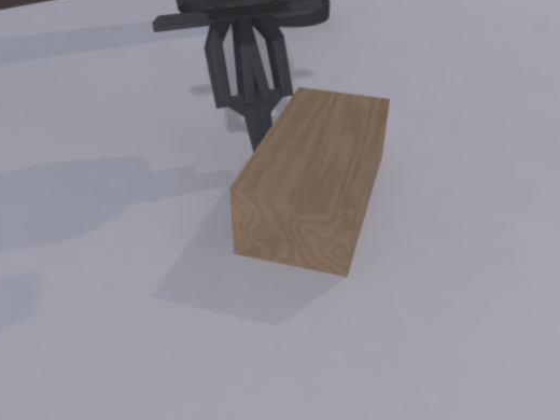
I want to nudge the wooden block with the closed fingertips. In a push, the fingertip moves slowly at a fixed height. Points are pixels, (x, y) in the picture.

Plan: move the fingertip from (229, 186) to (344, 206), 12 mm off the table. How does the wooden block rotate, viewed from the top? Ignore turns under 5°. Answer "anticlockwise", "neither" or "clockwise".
anticlockwise
